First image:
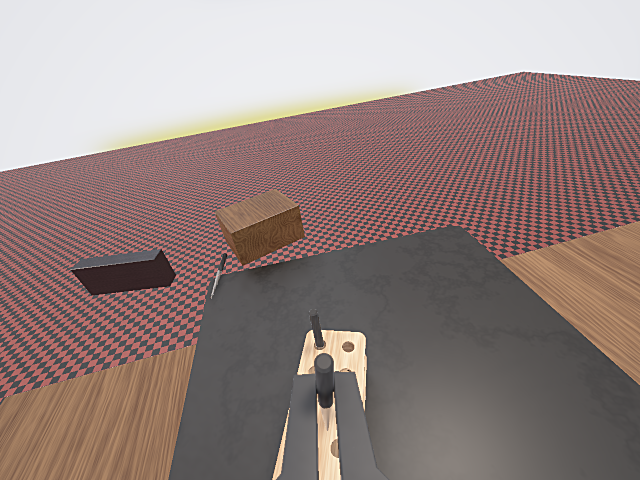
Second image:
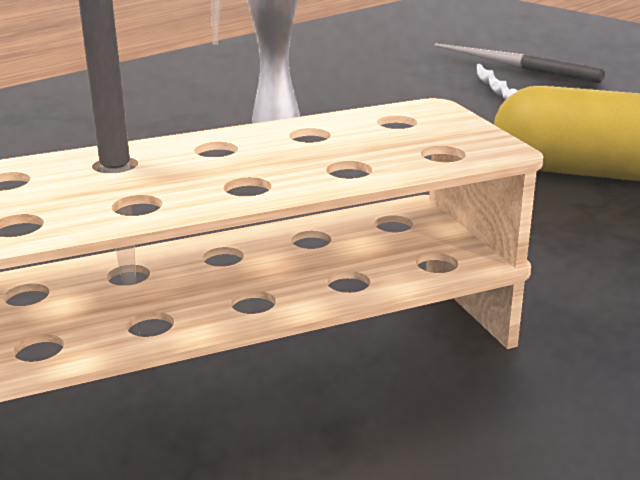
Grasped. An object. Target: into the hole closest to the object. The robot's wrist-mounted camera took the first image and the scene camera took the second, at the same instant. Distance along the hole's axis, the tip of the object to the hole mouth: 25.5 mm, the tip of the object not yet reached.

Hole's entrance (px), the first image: (338, 448)
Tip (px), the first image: (327, 429)
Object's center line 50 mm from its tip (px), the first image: (325, 401)
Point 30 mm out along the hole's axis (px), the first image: (333, 426)
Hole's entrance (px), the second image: (216, 149)
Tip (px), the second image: (215, 44)
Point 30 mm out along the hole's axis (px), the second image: (207, 19)
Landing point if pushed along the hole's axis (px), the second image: (221, 155)
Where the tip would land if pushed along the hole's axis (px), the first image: (332, 447)

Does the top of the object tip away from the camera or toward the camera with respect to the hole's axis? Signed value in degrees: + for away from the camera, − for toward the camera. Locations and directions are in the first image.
-10

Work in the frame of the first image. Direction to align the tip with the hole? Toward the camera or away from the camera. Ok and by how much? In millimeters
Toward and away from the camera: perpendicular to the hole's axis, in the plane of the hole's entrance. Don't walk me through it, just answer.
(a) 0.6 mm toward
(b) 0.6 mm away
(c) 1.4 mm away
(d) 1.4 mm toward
d

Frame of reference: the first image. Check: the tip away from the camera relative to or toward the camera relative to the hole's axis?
Away

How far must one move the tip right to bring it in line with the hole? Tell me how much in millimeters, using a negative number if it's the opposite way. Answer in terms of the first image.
3.7

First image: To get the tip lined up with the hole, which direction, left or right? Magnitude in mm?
Right, 3.7 mm

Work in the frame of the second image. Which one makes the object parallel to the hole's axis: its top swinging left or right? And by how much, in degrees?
Left, 6 deg

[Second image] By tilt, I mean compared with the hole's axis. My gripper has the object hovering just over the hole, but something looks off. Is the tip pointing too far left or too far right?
Too far left.
